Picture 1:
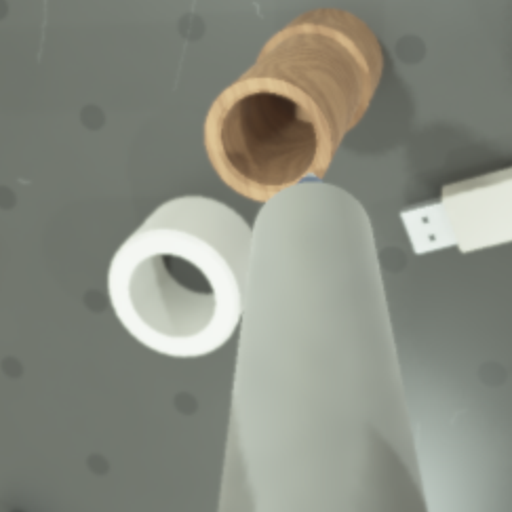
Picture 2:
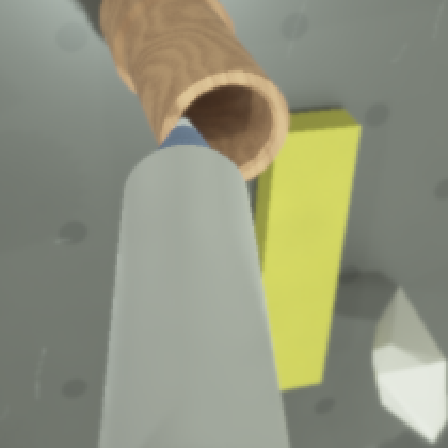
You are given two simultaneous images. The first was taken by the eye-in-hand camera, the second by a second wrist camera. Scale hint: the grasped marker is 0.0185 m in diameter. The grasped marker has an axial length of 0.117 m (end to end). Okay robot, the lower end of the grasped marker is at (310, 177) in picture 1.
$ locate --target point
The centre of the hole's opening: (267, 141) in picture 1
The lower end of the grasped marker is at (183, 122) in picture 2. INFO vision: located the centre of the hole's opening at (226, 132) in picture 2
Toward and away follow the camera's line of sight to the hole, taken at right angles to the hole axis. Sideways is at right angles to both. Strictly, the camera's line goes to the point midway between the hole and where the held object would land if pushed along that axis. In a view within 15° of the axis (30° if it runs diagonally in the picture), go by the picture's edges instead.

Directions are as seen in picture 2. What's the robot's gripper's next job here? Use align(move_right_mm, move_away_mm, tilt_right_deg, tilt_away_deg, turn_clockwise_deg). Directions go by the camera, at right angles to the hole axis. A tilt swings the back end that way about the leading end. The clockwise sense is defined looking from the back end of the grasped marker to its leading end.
align(6.0, 8.5, 12, 6, 0)
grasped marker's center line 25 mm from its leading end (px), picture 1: (312, 246)
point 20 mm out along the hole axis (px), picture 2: (263, 194)
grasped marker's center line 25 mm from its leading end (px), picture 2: (186, 209)
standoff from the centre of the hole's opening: 3 mm
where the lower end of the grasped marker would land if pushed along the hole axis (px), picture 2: (178, 113)
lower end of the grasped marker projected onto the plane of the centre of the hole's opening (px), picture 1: (313, 170)

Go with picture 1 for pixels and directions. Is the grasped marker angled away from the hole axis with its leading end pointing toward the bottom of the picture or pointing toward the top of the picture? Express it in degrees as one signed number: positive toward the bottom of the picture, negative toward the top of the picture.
-0.3
